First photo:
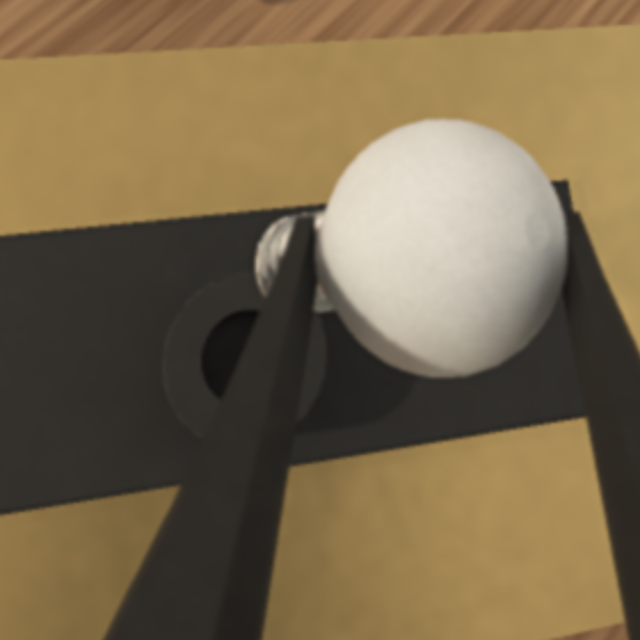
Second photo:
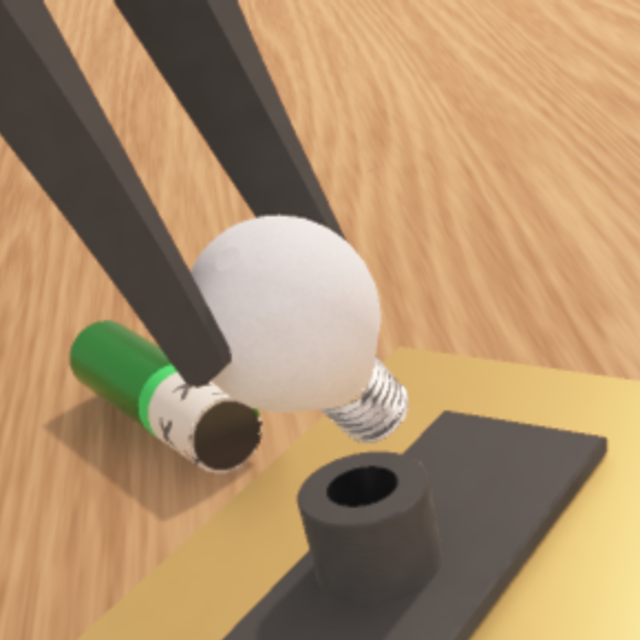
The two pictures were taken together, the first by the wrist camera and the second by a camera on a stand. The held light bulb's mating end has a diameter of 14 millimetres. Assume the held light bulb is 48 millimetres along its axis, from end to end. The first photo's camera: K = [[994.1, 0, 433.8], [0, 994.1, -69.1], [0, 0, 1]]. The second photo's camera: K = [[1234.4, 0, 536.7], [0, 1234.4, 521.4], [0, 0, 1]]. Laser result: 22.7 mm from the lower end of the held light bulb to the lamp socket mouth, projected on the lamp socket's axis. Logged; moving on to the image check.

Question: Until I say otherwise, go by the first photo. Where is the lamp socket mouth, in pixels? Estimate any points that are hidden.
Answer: (247, 357)
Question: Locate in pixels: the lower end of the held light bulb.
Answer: (291, 264)
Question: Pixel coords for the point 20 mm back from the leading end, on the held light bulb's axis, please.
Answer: (380, 252)
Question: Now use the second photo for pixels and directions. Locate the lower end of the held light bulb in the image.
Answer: (376, 412)
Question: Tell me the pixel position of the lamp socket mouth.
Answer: (362, 486)
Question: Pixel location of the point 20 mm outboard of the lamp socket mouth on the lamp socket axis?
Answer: (343, 400)
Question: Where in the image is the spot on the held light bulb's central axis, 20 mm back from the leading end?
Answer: (321, 355)
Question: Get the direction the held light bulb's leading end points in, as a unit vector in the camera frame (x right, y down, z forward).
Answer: [0.36, 0.41, 0.84]
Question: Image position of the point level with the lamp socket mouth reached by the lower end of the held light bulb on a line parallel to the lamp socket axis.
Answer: (396, 512)
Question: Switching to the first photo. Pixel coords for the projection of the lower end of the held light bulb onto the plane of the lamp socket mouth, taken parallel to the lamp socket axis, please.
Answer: (277, 279)
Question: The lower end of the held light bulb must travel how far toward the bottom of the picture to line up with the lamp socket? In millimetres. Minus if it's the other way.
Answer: +12.3
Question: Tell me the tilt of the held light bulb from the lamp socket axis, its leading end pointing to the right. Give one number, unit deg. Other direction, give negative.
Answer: -31
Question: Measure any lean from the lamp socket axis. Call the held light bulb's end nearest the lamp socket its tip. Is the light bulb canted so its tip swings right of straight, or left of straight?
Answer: Left
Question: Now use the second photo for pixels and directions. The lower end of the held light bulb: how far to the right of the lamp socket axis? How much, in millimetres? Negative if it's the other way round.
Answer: +5.6
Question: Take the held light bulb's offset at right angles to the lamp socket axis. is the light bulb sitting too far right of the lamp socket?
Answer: yes
